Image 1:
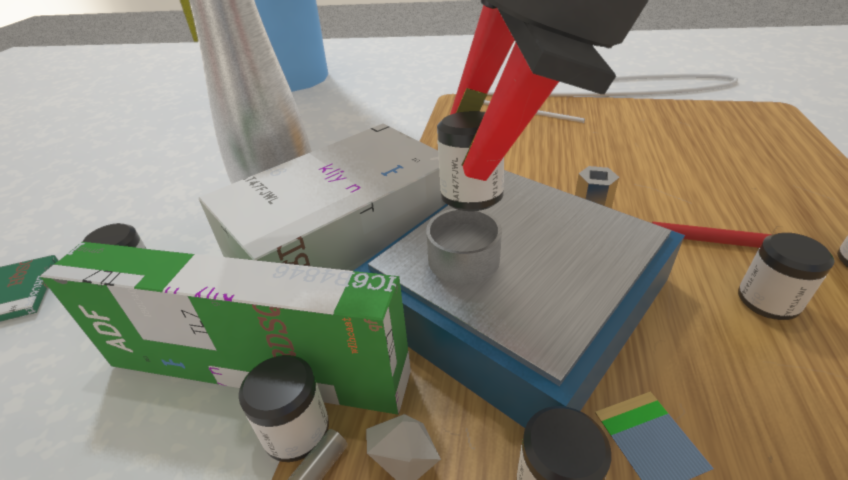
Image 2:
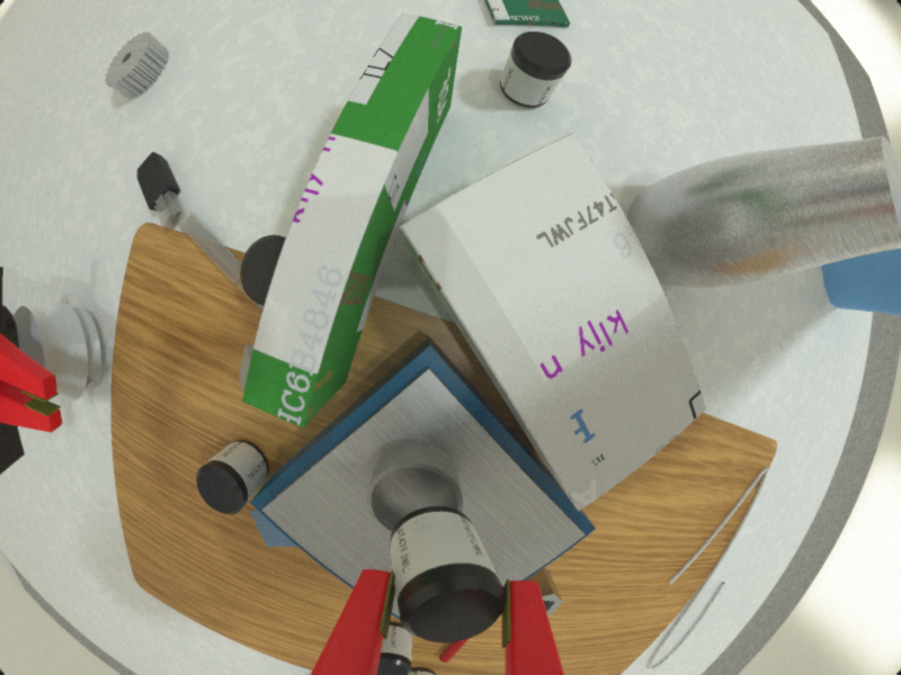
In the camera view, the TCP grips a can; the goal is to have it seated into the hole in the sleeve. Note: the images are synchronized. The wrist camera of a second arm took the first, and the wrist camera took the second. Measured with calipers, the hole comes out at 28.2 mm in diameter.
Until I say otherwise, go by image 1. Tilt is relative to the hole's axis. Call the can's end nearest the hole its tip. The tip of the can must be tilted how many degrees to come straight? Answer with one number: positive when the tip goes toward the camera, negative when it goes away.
-8°
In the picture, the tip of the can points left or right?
right
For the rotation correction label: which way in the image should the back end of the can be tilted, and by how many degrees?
Right, 2°
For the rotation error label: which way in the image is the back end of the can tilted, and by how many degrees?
Left, 2°
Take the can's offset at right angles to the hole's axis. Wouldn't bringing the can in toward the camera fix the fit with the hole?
Yes
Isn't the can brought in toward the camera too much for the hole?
No
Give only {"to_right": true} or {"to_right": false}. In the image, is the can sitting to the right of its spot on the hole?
{"to_right": true}
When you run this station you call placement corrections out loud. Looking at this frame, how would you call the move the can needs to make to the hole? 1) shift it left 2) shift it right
1
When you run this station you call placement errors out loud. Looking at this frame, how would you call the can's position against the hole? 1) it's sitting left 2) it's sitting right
2
